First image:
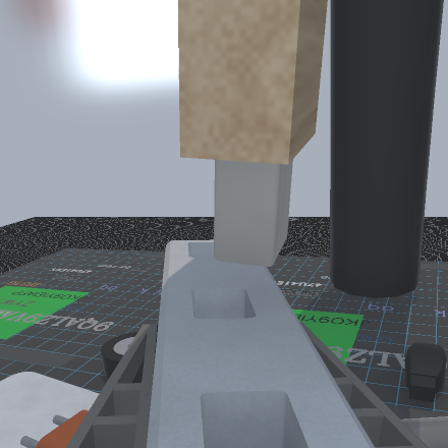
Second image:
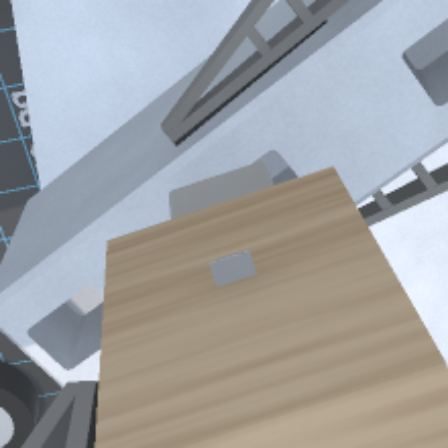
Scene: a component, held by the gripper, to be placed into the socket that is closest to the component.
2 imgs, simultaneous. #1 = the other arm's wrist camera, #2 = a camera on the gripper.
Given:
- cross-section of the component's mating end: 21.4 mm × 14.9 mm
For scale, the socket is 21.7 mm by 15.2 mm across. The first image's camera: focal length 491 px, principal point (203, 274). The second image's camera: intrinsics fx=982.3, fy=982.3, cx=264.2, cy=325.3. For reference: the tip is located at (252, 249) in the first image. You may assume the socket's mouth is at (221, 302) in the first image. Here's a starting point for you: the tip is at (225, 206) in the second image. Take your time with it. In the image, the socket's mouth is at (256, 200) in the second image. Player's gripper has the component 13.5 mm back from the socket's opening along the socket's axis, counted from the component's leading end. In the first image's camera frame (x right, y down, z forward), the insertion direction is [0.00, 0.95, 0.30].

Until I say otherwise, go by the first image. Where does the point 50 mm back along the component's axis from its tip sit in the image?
(262, 33)

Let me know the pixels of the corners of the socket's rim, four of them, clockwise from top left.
(191, 289), (245, 288), (257, 317), (193, 319)

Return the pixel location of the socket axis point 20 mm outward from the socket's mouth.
(222, 226)

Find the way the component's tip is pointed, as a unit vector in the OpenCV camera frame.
[0.00, 0.91, 0.41]

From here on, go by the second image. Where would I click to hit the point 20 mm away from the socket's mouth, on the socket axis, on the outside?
(258, 239)

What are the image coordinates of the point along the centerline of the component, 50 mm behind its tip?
(251, 310)

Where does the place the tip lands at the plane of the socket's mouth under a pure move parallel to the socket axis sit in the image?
(226, 180)

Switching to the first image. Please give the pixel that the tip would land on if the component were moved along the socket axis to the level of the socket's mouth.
(250, 298)

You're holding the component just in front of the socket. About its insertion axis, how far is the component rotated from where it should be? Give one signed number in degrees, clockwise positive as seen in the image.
+21°

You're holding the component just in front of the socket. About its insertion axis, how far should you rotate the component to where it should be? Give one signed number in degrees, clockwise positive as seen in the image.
-21°

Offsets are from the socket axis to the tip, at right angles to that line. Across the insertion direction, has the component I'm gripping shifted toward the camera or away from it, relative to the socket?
It has shifted away from the camera.

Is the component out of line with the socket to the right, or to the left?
right

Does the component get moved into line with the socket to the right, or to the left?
left

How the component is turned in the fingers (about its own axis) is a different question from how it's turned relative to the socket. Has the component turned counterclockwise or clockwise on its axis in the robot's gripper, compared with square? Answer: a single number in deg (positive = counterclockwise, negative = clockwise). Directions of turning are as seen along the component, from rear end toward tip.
17

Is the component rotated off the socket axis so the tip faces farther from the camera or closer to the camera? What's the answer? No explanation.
Farther

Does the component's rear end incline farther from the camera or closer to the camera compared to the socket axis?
Closer

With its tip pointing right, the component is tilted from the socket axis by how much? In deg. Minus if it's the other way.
-1

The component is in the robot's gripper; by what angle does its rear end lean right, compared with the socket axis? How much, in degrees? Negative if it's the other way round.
1

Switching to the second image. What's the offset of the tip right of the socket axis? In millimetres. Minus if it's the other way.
-6.7

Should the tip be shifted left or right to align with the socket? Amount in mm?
Right, 6.7 mm
